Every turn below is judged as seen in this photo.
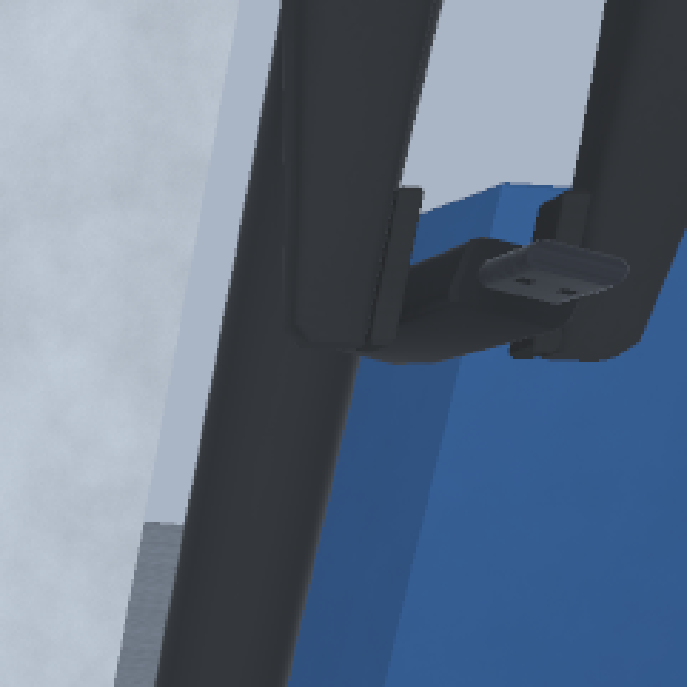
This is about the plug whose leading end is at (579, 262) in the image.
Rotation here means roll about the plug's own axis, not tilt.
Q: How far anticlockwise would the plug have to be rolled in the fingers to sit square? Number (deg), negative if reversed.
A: 10
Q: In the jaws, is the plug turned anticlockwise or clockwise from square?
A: clockwise
